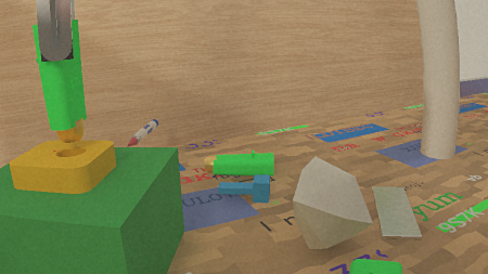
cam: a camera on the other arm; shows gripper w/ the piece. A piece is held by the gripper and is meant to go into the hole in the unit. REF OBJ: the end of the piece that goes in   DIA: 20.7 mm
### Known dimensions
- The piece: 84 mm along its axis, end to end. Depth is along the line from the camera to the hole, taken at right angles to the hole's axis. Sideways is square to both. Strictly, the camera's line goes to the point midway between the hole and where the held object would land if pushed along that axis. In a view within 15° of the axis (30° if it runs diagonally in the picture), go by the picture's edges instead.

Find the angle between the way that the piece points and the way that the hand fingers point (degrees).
3°

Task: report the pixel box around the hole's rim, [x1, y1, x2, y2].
[56, 147, 85, 156]

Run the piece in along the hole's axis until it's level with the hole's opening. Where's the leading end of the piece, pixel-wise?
(73, 149)

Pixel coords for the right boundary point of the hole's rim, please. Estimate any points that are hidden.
(85, 149)

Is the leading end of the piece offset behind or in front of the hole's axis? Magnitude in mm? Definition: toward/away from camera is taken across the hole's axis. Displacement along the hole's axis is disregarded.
Can't tell exactly from this view: probably between 1.0 mm in front and 11.0 mm behind. I'd look again from closer, or from another side.

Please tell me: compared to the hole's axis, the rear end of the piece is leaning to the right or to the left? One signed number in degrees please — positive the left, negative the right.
1

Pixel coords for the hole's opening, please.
(70, 151)

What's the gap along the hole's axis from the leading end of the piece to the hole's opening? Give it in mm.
7.7 mm

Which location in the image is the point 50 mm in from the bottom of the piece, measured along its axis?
(61, 70)

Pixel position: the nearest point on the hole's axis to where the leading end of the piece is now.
(69, 141)

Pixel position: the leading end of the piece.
(71, 139)

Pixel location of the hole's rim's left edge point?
(56, 154)

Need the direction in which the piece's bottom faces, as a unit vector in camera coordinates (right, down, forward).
[0.07, 0.96, 0.29]
